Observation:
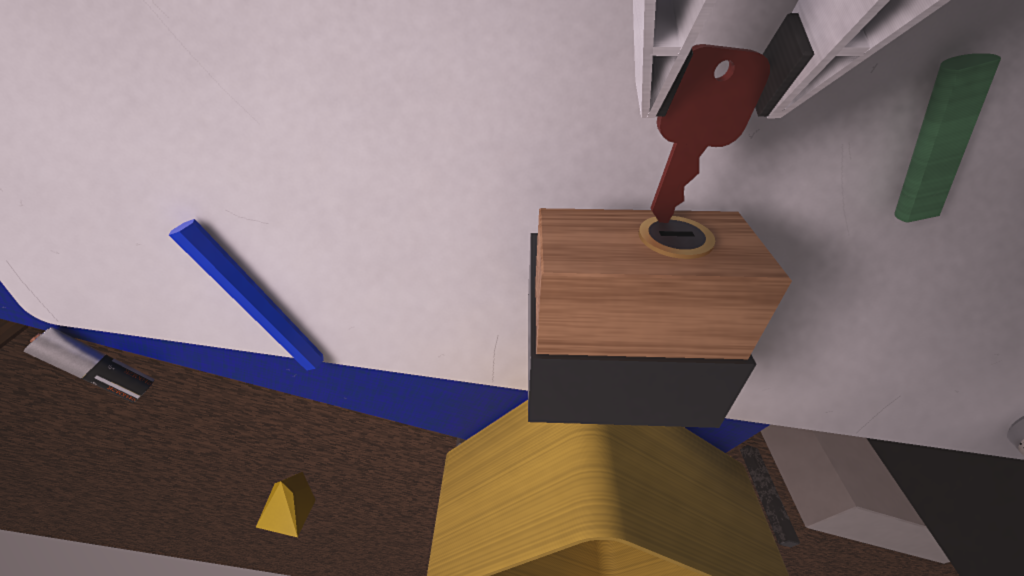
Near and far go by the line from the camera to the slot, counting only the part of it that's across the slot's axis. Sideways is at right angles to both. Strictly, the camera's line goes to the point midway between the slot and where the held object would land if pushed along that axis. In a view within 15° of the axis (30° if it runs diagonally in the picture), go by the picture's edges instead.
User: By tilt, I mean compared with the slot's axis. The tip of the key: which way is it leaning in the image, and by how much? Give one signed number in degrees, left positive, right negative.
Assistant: 5°

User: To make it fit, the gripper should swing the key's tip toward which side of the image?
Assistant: Right

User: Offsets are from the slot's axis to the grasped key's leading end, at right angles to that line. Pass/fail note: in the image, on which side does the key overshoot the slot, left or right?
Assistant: Left

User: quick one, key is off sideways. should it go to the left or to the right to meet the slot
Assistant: to the right

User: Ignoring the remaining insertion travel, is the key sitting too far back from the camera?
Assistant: Yes.

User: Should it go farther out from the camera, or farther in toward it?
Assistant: Farther in toward the camera, 4.7 mm.

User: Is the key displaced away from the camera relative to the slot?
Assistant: Yes
